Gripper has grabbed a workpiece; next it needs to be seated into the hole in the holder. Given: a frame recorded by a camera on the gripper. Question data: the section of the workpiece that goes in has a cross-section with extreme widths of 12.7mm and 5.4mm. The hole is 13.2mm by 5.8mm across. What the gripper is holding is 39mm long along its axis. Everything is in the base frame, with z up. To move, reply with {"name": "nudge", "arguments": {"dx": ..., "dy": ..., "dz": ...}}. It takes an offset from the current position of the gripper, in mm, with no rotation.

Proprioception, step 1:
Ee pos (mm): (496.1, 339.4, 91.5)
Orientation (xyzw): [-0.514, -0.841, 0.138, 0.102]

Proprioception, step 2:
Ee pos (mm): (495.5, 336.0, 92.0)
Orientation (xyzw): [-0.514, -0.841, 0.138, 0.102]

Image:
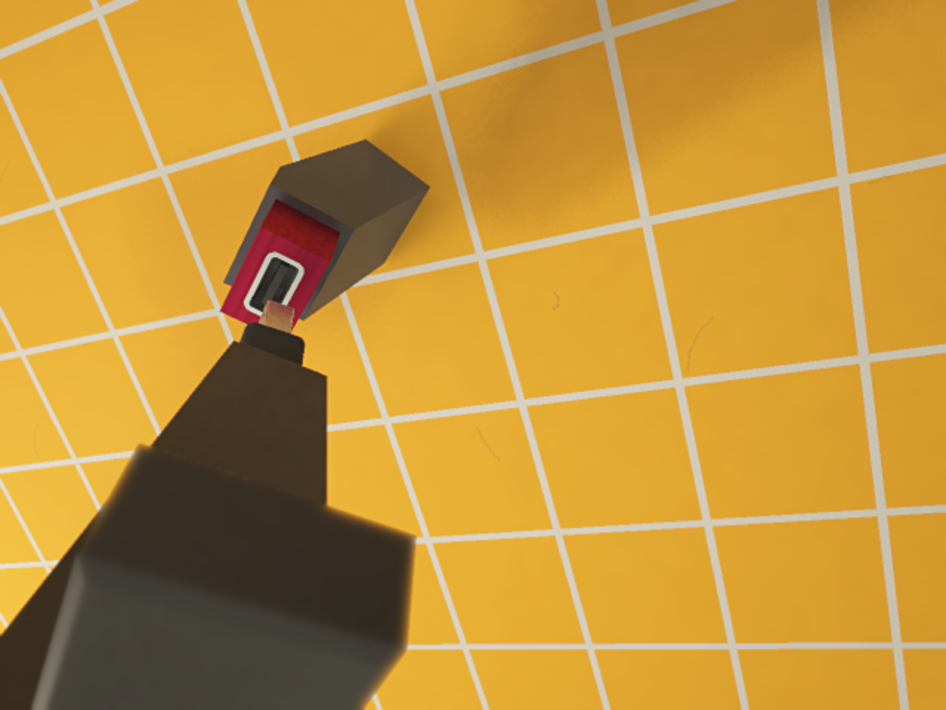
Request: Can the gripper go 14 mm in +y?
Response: {"name": "nudge", "arguments": {"dx": 0.0, "dy": 14.0, "dz": 0.0}}
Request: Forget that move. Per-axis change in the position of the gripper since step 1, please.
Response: (-0.6, -3.4, 0.5)
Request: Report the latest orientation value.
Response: [-0.514, -0.841, 0.138, 0.102]
